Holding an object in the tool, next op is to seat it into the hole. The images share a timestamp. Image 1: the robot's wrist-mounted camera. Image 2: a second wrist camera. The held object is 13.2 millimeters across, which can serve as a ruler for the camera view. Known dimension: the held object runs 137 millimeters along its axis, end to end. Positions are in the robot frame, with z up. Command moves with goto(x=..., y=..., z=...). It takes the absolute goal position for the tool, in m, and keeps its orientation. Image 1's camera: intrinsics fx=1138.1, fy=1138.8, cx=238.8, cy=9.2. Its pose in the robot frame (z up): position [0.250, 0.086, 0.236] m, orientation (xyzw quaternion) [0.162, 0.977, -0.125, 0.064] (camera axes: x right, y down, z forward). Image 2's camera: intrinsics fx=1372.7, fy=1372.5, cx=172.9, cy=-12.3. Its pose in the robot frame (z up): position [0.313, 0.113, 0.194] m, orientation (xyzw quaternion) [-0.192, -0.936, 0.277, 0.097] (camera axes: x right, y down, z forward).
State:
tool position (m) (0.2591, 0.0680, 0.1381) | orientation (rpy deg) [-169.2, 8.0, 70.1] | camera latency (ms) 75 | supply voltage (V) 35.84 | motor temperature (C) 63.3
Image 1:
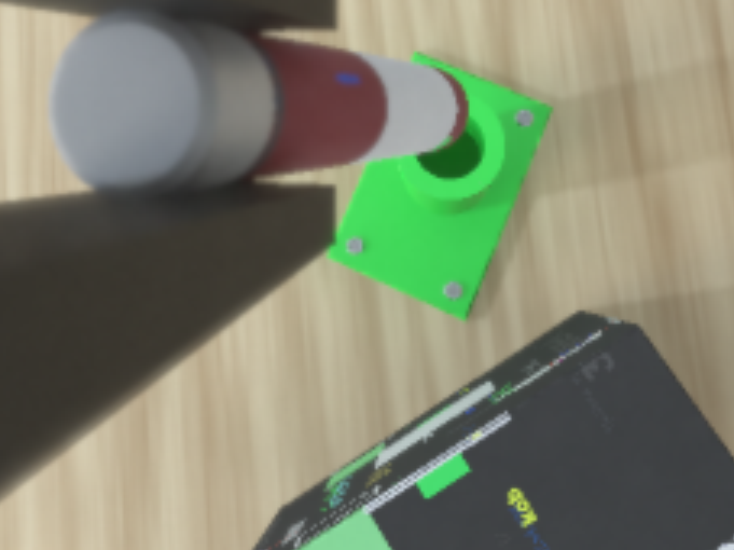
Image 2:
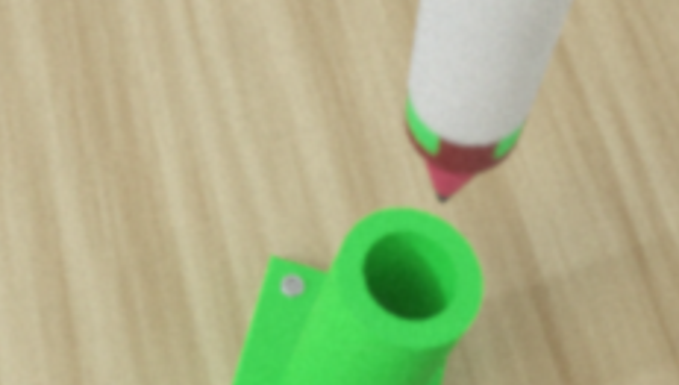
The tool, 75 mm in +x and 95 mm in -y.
goto(x=0.3341, y=-0.0270, z=0.1381)

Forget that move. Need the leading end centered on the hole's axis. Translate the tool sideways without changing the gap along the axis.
goto(x=0.2626, y=0.0718, z=0.1381)
